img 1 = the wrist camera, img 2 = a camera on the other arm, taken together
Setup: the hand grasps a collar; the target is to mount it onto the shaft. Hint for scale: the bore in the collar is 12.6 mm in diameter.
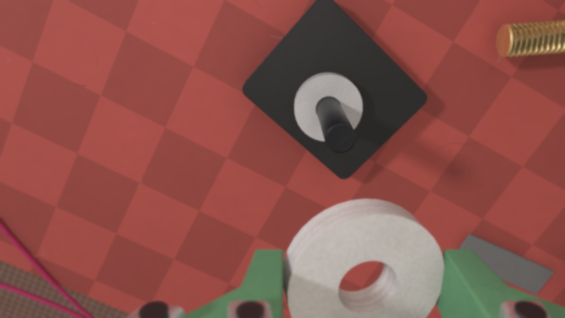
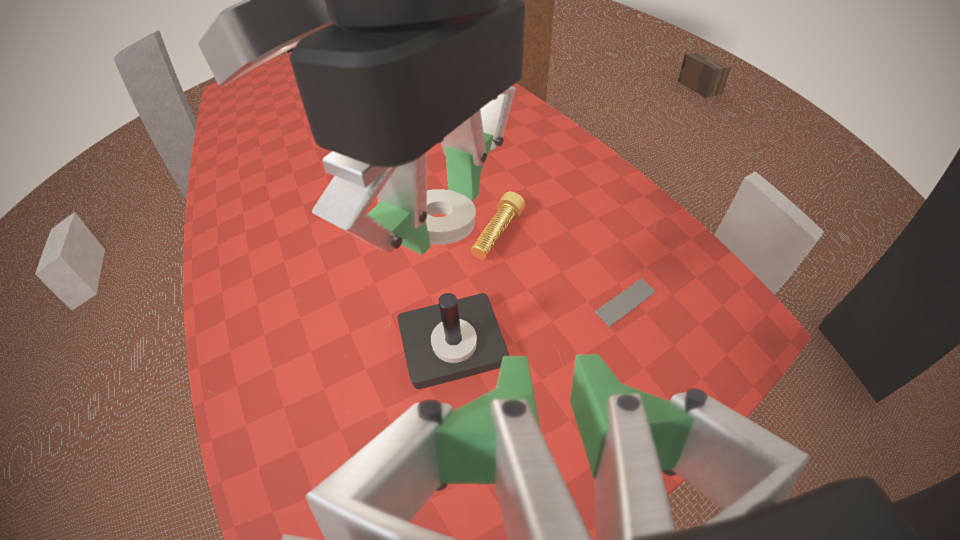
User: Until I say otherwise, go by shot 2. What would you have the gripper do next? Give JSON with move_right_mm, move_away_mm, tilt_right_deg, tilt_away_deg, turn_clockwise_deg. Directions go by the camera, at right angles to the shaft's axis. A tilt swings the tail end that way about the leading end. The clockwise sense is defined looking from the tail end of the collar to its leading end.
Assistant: {"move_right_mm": -1.2, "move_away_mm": 8.1, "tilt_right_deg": -6, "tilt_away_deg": -7, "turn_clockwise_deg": 0}
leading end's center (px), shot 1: (356, 267)
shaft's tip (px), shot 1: (340, 139)
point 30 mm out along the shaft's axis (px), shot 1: (352, 167)
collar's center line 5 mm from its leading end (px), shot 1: (364, 280)
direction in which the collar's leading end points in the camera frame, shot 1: [-0.17, -0.33, 0.93]
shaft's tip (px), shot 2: (447, 299)
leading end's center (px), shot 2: (438, 221)
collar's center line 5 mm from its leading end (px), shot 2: (438, 213)
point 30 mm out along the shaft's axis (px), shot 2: (443, 270)
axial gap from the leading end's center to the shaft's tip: 75.8 mm
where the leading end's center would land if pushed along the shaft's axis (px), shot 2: (451, 310)
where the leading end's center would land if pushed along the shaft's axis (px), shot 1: (326, 154)
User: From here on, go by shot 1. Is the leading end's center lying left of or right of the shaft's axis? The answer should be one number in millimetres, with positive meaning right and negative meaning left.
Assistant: -7.1
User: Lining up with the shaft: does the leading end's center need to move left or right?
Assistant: right
